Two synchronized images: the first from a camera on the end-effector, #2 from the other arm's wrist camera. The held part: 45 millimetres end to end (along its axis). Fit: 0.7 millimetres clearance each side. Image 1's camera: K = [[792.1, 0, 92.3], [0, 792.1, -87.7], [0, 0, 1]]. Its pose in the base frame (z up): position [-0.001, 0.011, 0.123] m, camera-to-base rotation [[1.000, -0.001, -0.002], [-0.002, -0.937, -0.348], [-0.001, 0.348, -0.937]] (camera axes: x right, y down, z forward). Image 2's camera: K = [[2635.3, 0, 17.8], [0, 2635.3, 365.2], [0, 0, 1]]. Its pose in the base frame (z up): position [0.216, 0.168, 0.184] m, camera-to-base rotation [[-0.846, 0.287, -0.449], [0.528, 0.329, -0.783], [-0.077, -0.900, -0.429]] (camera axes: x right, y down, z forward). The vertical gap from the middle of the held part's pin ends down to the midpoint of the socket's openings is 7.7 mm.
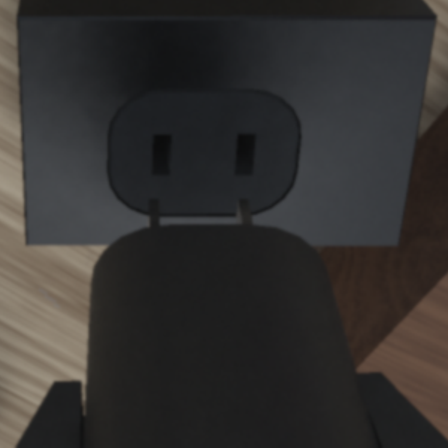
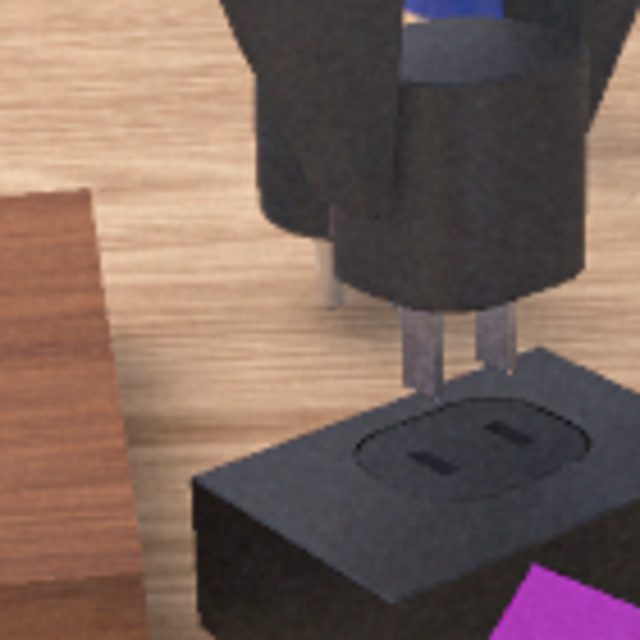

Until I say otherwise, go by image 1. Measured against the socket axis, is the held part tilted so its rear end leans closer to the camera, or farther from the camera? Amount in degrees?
Farther, 3°
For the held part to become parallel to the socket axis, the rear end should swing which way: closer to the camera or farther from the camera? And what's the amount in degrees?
Closer, 3°
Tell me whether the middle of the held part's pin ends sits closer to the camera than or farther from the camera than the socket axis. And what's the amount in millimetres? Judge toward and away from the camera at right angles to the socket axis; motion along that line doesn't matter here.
Farther, 4 mm
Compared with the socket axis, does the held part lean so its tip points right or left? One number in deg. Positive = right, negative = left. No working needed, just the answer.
3
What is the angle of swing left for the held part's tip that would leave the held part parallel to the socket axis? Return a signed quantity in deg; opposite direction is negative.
3
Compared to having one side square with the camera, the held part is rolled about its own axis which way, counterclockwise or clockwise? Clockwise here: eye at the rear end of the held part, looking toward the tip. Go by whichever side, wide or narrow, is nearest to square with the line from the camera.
Clockwise
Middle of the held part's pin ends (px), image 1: (197, 213)
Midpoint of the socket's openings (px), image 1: (203, 155)
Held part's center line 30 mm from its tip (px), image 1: (220, 417)
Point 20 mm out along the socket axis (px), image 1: (223, 253)
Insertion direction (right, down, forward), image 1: [0.00, -0.35, 0.94]
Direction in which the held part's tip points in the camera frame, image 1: [0.04, -0.40, 0.91]
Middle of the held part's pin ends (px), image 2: (460, 380)
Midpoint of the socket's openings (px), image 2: (472, 448)
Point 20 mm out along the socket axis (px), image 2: (471, 308)
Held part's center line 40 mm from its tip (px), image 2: (455, 83)
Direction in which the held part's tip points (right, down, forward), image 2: [0.08, 0.93, 0.37]
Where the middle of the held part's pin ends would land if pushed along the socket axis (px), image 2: (460, 433)
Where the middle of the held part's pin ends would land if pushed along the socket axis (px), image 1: (191, 178)
